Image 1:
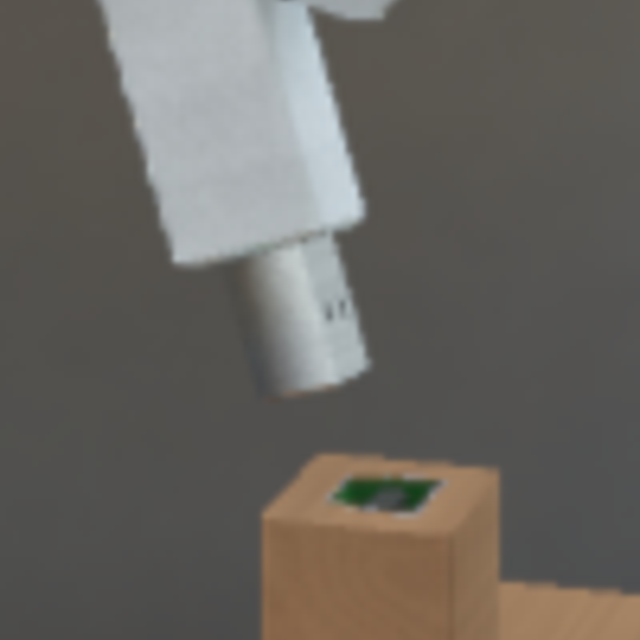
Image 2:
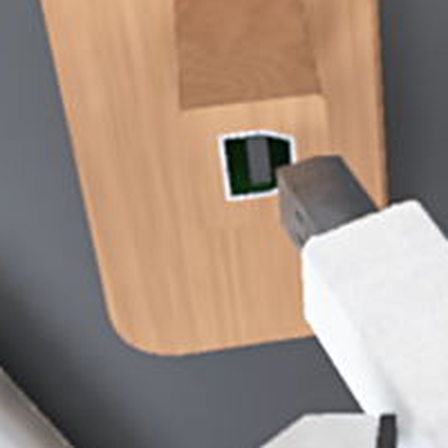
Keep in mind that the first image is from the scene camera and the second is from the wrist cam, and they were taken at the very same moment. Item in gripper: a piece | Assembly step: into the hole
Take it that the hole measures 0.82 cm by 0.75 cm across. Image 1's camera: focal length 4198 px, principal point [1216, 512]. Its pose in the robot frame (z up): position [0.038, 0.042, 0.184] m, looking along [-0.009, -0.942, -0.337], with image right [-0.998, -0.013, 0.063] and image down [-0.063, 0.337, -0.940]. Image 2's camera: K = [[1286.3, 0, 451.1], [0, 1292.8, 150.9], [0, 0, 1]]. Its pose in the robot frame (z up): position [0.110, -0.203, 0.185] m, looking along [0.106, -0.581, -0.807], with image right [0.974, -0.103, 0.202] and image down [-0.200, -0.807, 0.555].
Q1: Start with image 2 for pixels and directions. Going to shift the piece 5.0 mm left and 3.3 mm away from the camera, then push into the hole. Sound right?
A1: Not yet. Tilt the piece's back end 18° left and 10° towards the camera, pivoting on its tip. Then make that move, and push it straight in.
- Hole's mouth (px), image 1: [383, 493]
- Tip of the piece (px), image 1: [313, 388]
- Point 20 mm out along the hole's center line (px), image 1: [382, 263]
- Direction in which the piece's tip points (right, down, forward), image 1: [0.24, 0.96, 0.15]
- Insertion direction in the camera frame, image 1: [-0.06, 0.94, 0.34]
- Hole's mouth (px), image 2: [259, 164]
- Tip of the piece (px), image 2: [308, 183]
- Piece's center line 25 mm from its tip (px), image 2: [422, 347]
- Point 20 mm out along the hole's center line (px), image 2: [275, 275]
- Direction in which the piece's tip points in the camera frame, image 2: [-0.50, -0.61, 0.62]
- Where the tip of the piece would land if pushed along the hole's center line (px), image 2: [298, 132]
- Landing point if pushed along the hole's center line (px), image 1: [314, 502]

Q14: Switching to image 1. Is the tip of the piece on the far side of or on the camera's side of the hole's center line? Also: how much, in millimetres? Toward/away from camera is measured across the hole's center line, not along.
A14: Camera's side, 2.0 mm

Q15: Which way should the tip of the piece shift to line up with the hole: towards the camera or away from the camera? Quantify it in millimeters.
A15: Away, 2.0 mm
